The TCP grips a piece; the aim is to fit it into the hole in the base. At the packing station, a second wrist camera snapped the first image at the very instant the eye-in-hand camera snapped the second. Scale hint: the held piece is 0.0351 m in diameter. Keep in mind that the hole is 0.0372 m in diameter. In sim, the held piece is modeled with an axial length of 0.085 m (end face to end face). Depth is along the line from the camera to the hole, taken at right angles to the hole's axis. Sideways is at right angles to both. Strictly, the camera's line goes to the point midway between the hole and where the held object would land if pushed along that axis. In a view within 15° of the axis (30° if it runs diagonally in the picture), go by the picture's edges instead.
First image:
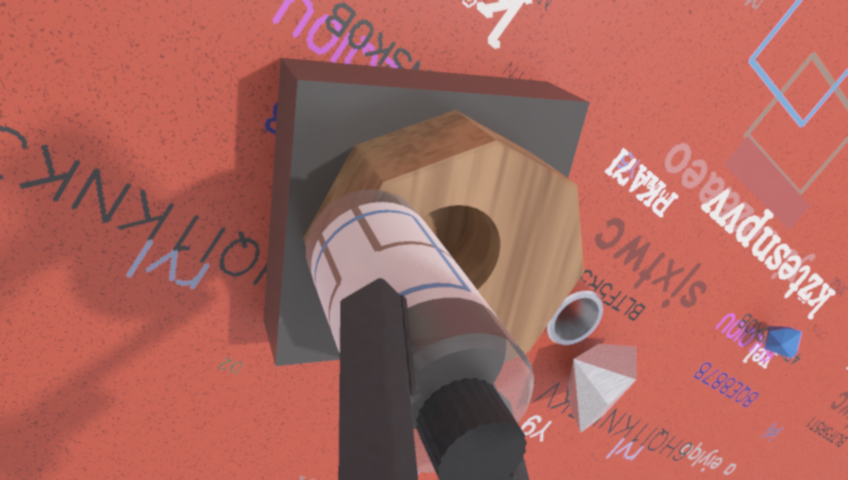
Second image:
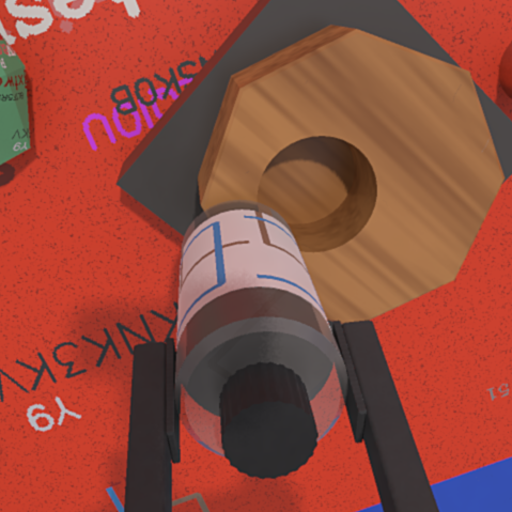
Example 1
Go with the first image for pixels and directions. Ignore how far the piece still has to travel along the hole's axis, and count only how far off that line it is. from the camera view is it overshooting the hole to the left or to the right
to the left
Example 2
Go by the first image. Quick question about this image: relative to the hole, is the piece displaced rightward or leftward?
It's displaced leftward.
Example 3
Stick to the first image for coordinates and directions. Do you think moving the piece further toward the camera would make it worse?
Yes
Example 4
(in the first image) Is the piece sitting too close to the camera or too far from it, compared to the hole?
Too close
